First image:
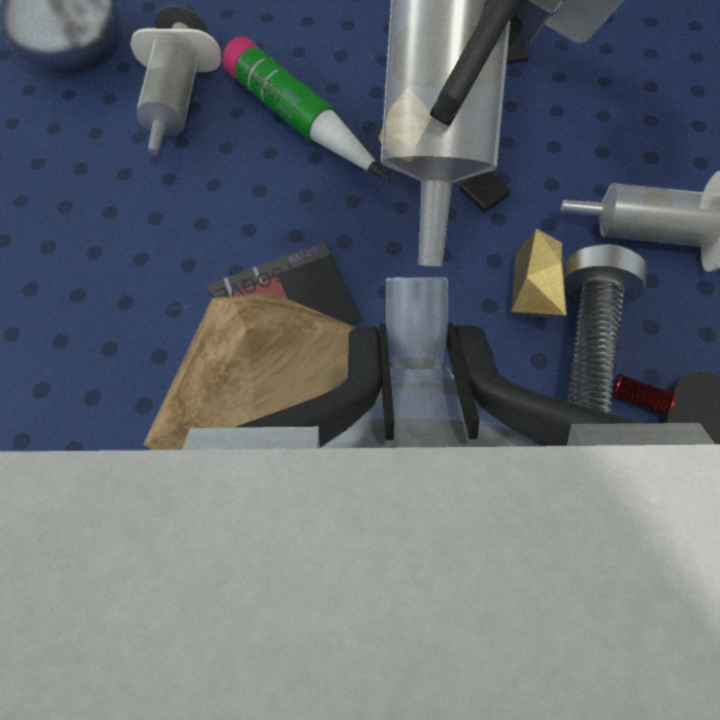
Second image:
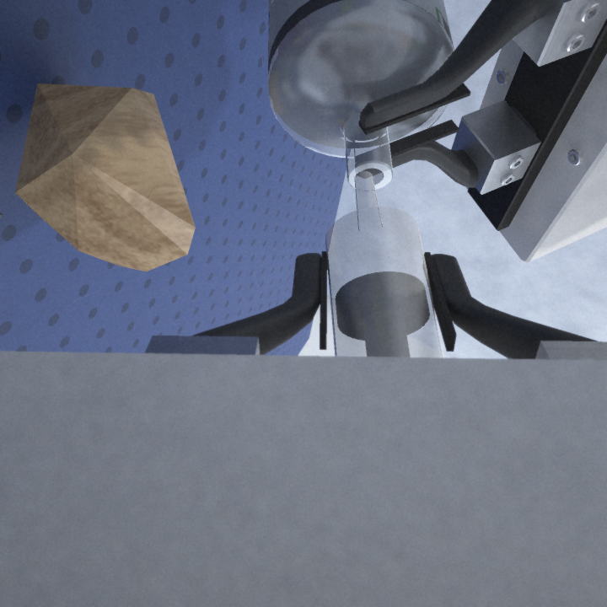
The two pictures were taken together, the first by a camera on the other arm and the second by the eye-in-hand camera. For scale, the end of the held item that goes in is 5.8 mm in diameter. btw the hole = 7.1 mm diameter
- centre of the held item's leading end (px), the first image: (430, 265)
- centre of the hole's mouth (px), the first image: (416, 277)
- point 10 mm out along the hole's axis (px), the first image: (416, 224)
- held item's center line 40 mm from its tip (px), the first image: (447, 47)
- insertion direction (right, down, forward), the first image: [0.01, 0.99, 0.14]
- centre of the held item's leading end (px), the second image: (363, 177)
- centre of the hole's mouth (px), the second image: (370, 177)
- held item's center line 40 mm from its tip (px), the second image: (382, 316)
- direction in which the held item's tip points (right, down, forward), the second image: [-0.05, -0.86, 0.51]
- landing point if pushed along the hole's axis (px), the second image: (362, 170)
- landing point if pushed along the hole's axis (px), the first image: (430, 277)
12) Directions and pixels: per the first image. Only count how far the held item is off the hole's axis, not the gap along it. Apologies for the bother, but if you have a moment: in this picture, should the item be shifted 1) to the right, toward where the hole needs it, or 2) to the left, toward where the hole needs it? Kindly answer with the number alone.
2
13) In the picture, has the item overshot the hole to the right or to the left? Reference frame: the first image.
It has overshot to the right.
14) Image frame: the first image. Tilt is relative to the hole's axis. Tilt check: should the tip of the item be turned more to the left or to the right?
right
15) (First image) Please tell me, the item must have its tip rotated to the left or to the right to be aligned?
To the right.
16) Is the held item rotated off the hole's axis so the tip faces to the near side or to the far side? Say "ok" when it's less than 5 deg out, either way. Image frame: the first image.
ok
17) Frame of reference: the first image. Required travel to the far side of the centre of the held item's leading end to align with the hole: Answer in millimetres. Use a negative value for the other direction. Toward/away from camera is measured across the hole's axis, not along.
-2.4
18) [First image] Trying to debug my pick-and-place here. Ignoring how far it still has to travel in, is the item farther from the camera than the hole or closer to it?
Farther
